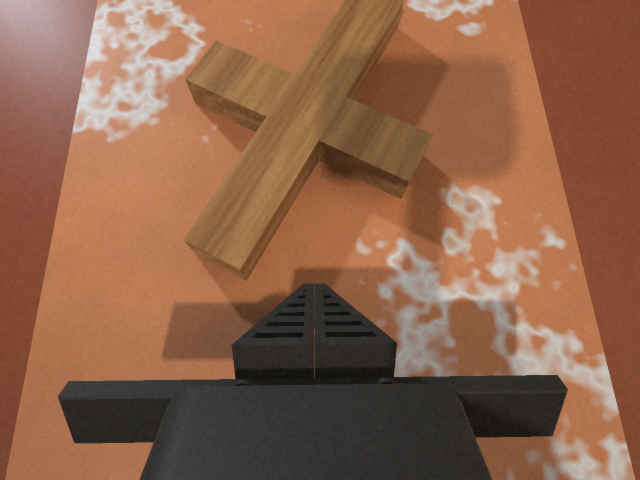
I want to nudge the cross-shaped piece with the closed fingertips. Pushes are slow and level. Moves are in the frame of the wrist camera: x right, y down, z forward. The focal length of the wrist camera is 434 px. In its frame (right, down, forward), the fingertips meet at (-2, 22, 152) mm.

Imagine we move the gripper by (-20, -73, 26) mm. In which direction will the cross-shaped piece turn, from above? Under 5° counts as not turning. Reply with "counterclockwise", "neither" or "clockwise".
clockwise
